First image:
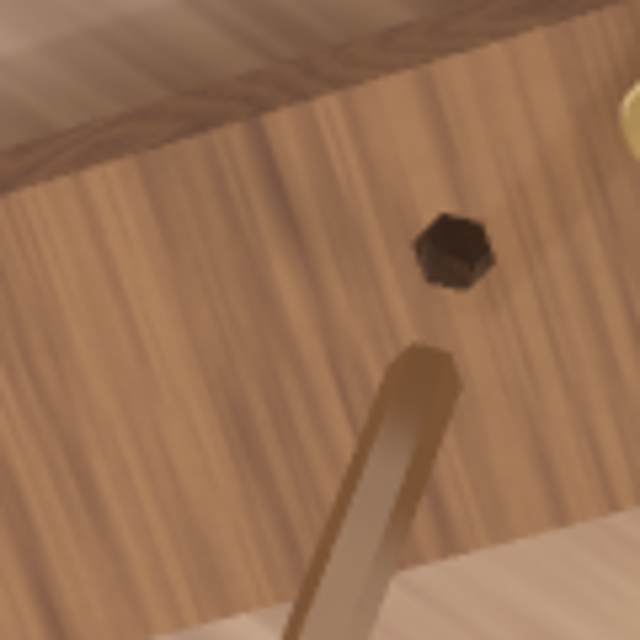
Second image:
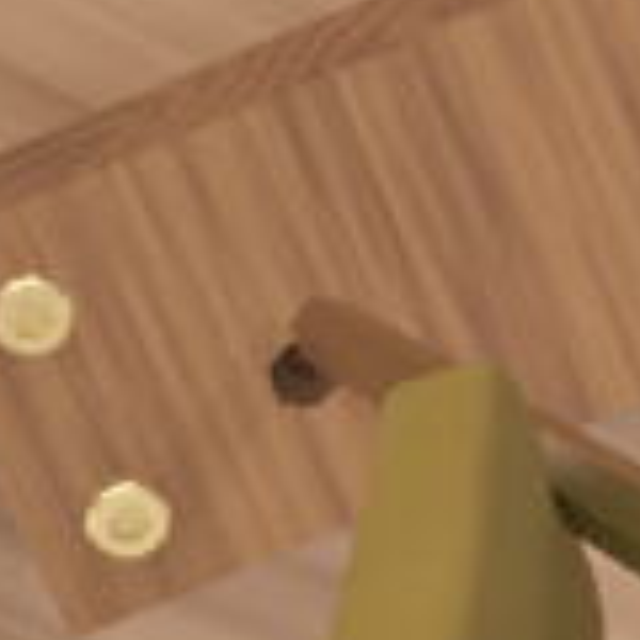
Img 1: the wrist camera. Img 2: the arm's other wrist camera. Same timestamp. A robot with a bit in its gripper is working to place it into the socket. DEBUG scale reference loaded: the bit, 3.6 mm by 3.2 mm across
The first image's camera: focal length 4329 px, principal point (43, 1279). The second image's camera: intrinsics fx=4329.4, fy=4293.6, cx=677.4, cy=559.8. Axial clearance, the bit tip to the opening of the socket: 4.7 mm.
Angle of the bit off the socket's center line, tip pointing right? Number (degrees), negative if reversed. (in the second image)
-8

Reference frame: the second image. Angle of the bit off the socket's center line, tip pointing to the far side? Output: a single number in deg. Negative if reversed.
12

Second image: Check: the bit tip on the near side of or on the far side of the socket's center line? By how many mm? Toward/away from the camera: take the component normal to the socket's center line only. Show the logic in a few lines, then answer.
The second image: tip at (322, 329), socket at (304, 375)
The first image: tip at (426, 372), socket at (453, 252)
Let g be the gap along the axis, d the offset away from the second image's camera, and s the offset to the right in the second image
s ≈ 1.6 mm
In the second image it looks -1.9 mm out along the axis: 0.37 g + 0.93 d - 0.01 s = -1.9
In the first image it looks 5.5 mm out along the axis: 0.33 g - 0.81 d + 0.49 s = 5.5
Solving: g = 4.7 mm, d = -3.9 mm
Answer: 3.9 mm to the near side

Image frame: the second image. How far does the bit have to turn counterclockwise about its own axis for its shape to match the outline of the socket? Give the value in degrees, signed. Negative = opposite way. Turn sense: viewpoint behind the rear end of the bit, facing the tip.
1

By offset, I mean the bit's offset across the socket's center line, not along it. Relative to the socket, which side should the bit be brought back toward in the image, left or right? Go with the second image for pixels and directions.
Left

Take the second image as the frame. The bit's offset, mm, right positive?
1.6 mm
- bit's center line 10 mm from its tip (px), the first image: (380, 493)
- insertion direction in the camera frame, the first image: [0.19, -0.52, 0.83]
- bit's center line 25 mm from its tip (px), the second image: (427, 392)
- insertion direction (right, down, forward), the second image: [-0.19, -0.39, 0.90]
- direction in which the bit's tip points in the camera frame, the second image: [-0.27, -0.17, 0.95]
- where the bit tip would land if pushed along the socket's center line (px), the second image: (312, 298)
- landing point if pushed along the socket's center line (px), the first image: (438, 338)
